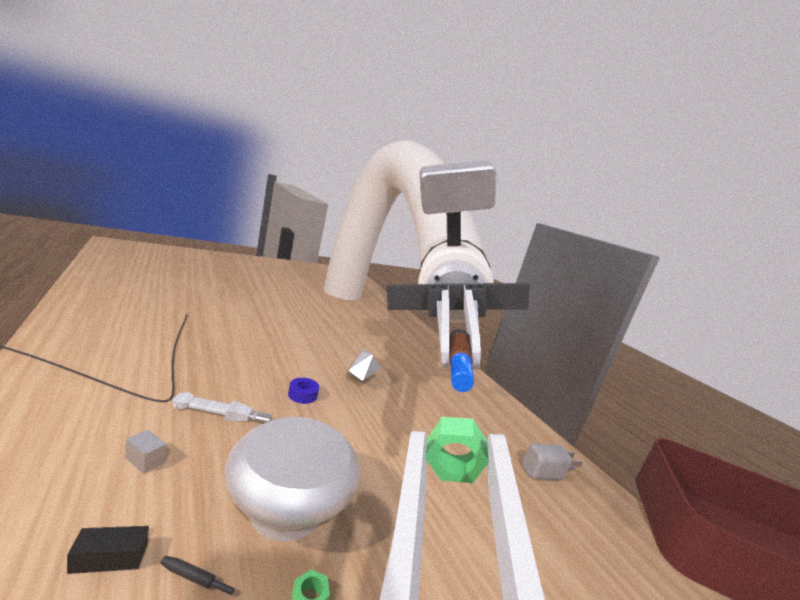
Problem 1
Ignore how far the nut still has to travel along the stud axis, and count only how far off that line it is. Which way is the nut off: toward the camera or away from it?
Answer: Toward the camera, 8.6 mm.

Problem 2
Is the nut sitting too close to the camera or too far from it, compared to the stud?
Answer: Too close

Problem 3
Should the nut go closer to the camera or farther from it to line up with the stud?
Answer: Farther

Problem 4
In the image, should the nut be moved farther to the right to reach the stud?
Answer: Yes
